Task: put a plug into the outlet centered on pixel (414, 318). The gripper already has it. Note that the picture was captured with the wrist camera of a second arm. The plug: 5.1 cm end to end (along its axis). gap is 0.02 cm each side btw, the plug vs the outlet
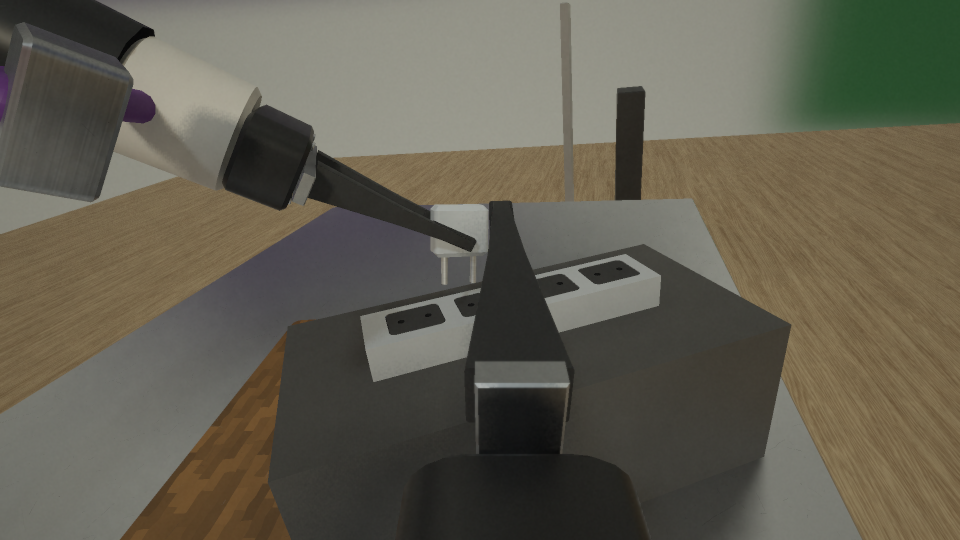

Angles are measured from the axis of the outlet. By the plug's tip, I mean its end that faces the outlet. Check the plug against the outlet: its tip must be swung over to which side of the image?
Right

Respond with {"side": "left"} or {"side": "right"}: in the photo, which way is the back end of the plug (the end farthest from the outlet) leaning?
{"side": "right"}

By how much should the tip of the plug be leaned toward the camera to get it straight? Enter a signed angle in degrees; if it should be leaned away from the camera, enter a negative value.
-12°

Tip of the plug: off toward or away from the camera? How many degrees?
Toward, 12°

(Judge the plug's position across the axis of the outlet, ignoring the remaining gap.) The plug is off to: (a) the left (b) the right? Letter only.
b

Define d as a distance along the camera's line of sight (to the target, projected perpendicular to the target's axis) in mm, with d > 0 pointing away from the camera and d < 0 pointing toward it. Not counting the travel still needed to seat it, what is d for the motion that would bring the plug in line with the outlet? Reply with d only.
11.7
